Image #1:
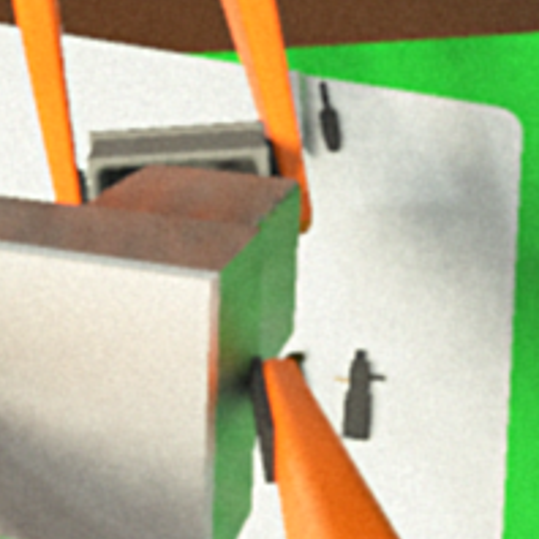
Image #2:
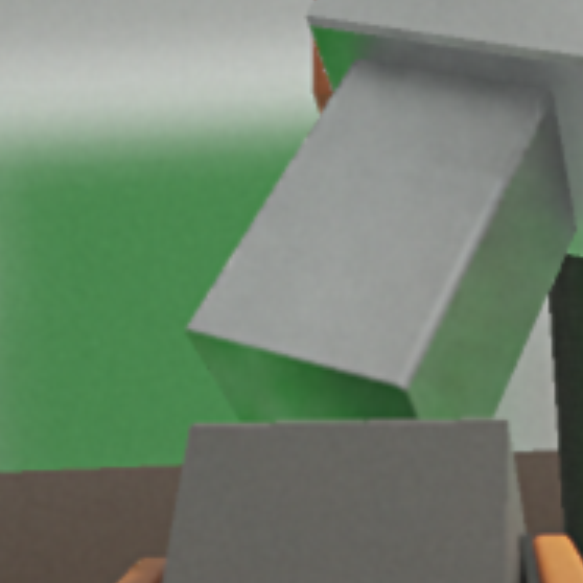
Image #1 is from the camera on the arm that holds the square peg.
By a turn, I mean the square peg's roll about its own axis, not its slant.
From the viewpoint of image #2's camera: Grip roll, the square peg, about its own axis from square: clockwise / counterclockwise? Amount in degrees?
3 degrees counterclockwise
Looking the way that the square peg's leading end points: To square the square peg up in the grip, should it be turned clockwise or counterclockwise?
Counterclockwise
